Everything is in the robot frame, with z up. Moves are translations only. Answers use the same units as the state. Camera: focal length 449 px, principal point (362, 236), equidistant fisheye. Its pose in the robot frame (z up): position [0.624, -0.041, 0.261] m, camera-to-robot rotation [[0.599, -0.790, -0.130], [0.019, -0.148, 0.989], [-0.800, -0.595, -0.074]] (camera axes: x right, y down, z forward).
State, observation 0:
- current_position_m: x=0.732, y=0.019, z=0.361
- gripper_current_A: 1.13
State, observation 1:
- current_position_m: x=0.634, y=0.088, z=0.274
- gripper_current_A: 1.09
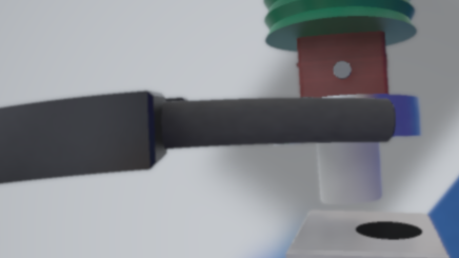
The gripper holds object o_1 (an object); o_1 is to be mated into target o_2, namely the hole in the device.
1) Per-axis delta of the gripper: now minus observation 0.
x=-0.098, y=0.069, z=-0.087
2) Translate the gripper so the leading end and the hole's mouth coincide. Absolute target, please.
x=0.633, y=0.092, z=0.260
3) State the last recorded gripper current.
1.09 A
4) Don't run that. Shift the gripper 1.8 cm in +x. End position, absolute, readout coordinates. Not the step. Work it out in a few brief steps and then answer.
Now at x=0.634, y=0.088, z=0.274
Move by x=0.018, y=0.000, z=0.000
x: 0.634 + 0.018 = 0.652
y: 0.088 + 0.000 = 0.088
z: 0.274 + 0.000 = 0.274
=> x=0.652, y=0.088, z=0.274
